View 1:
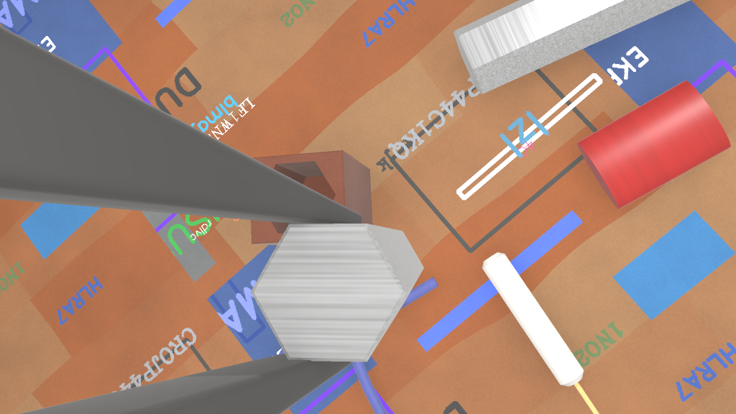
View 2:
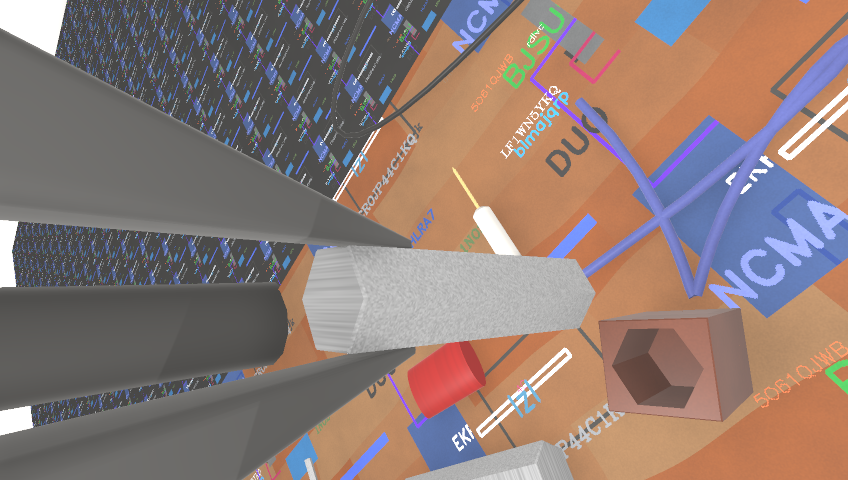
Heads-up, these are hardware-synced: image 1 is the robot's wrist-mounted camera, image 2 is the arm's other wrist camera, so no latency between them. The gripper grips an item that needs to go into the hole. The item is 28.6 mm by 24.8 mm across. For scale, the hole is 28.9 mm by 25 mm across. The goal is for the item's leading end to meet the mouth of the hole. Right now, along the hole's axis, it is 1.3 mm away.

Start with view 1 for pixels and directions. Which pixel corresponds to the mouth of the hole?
(296, 197)

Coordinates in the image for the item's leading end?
(382, 267)

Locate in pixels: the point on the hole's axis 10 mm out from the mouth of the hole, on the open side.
(287, 194)

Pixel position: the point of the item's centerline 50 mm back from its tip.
(362, 276)

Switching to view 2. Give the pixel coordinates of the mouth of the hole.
(655, 367)

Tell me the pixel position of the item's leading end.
(561, 293)

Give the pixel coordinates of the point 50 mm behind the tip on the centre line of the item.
(470, 295)

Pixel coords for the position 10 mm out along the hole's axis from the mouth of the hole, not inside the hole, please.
(644, 372)

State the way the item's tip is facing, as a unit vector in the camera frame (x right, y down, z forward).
[0.74, 0.06, 0.67]

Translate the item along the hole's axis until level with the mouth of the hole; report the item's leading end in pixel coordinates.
(562, 293)

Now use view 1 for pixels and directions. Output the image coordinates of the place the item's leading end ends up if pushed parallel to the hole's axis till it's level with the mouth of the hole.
(382, 267)

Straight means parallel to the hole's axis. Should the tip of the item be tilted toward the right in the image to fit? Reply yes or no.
yes

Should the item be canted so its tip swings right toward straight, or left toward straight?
Right

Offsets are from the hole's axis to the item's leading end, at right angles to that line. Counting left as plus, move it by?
31.1 mm

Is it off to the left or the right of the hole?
right

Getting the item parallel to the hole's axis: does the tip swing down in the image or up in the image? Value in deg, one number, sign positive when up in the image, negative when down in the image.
-2

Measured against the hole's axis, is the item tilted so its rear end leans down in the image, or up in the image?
Down

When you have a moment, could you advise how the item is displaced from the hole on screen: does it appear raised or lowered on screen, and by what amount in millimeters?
Lowered, 24.7 mm

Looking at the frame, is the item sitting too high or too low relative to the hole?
Too low

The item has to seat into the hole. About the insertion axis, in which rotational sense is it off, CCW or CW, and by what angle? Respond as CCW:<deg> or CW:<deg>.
CW:3

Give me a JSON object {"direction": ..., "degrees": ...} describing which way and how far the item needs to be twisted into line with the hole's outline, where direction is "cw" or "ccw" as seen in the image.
{"direction": "ccw", "degrees": 3}
